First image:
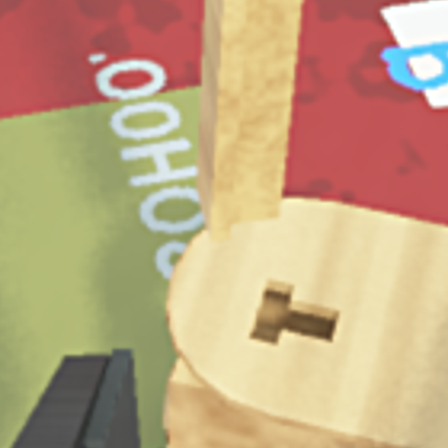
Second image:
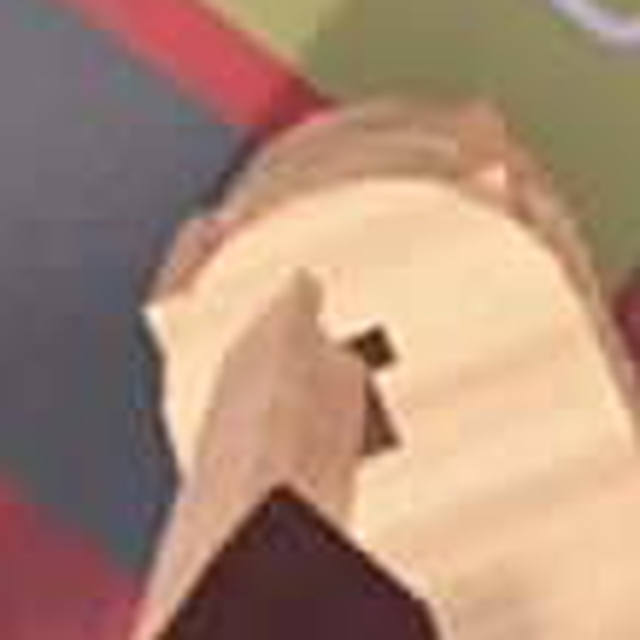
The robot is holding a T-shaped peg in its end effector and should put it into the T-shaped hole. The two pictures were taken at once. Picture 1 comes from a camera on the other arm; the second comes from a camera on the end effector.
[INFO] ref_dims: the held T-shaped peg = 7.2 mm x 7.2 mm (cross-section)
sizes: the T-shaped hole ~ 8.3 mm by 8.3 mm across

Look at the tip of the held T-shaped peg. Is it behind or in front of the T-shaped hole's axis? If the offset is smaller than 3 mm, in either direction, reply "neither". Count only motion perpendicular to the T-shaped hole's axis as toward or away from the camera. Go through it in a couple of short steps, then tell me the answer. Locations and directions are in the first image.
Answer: The first image: tip at (239, 210), T-shaped hole at (297, 317)
The second image: tip at (306, 348), T-shaped hole at (349, 402)
Let g be the gap along the axis, d the offset away from the first image's camera, and s the offset to the right in the first image
s ≈ -6.8 mm
In the first image it looks 9.6 mm out along the axis: 0.62 g + 0.78 d + 0.03 s = 9.6
In the second image it looks -3.0 mm out along the axis: 0.23 g - 0.62 d + 0.75 s = -3.0
Solving: g = 13.7 mm, d = 1.7 mm
=> neither
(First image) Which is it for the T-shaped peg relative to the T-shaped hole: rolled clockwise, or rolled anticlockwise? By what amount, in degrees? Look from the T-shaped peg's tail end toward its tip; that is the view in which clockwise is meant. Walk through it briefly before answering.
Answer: Across its tip, its midline runs from (202, 214) to (275, 206)
Matched to the T-shaped hole, that would run from (203, 202) to (275, 218)
So it's rolled about 26° anticlockwise
=> 26° anticlockwise
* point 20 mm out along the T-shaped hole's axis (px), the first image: (313, 185)
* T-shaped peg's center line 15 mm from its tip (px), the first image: (247, 100)
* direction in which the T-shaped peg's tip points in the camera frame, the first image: [-0.02, 0.69, 0.73]
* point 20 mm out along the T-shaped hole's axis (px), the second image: (339, 480)
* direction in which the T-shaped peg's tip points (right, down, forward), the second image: [-0.07, -0.29, 0.95]
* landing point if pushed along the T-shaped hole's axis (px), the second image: (315, 303)
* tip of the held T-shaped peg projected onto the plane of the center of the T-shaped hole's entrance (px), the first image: (232, 297)
